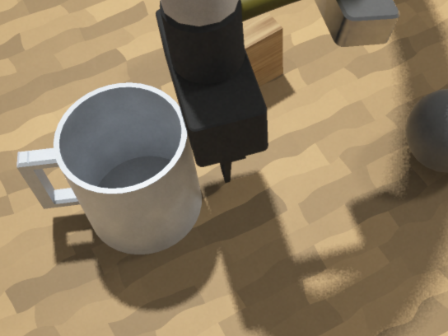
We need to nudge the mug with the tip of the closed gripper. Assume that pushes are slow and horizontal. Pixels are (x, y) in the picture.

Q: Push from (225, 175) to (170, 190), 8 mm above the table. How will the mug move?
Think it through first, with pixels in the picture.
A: In the picture, it goes mostly left.
The center of mass is at (127, 178). Projected to the push's height, it's at (135, 198).
The push's line passes through the center of mass.
Pushing left, through the center of mass, slides it with almost no turn.
Answer: It slides along with almost no turn.
